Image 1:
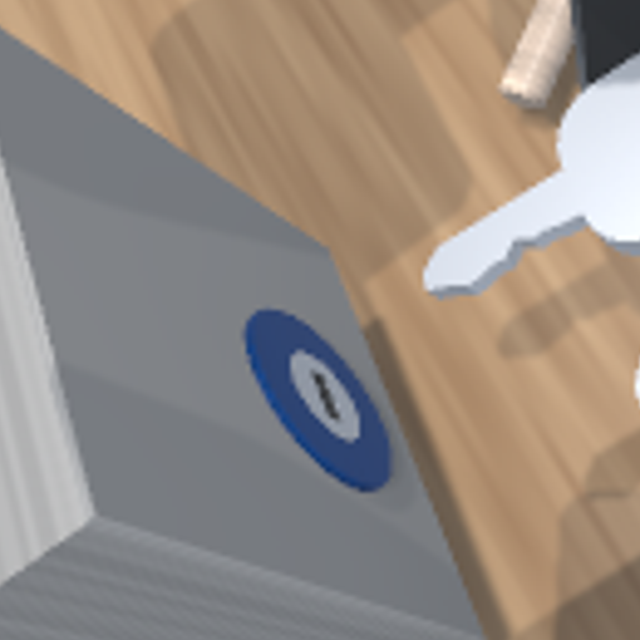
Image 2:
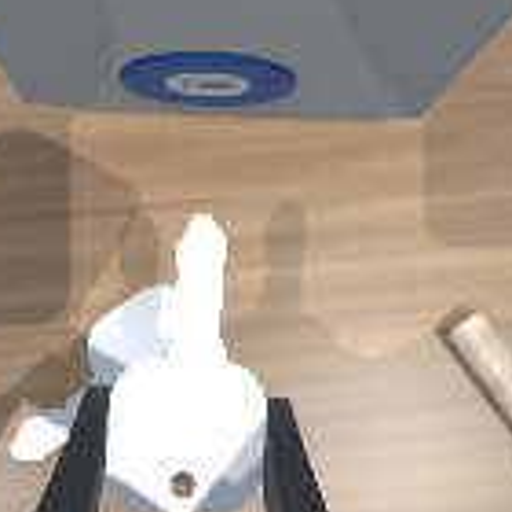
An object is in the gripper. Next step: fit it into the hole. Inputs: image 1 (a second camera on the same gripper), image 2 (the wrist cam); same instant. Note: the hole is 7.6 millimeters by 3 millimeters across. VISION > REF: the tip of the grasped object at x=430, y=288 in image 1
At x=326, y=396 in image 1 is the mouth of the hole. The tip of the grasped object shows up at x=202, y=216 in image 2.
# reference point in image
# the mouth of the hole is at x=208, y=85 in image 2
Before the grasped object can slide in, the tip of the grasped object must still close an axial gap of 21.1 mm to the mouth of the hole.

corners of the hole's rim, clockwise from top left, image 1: x=310, y=369, x=324, y=377, x=341, y=423, x=327, y=416
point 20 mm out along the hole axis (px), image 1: x=449, y=309
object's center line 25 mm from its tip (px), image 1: x=609, y=177
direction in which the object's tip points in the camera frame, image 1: [-0.84, 0.47, 0.26]
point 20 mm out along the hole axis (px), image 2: x=205, y=215
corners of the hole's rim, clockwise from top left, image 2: x=183, y=81, x=232, y=83, x=232, y=88, x=183, y=86
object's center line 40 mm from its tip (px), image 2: x=182, y=486
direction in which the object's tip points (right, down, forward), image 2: [0.07, -1.00, -0.03]
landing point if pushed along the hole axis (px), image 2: x=205, y=73
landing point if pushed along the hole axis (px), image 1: x=296, y=383
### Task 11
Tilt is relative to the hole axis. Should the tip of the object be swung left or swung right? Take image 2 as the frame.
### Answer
It should be swung left.
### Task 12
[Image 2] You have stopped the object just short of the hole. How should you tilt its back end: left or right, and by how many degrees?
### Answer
Right, 3°
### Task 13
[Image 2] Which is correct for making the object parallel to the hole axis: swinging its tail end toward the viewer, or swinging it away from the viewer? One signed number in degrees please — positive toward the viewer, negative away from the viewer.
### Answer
2
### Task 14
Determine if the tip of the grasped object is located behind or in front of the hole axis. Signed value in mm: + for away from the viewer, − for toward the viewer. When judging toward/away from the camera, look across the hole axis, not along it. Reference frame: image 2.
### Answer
-6.4
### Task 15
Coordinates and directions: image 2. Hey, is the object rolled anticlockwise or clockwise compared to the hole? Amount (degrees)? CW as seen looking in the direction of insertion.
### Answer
Can't tell exactly from this view: somewhere between 20 degrees clockwise and 10 degrees anticlockwise. I'd look again from closer, or from another side.
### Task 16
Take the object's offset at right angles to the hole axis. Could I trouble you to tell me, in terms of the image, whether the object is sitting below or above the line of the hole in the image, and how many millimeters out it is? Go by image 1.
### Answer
Above, 3.4 mm
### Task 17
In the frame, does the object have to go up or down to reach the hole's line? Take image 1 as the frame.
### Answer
It has to go down in the frame.
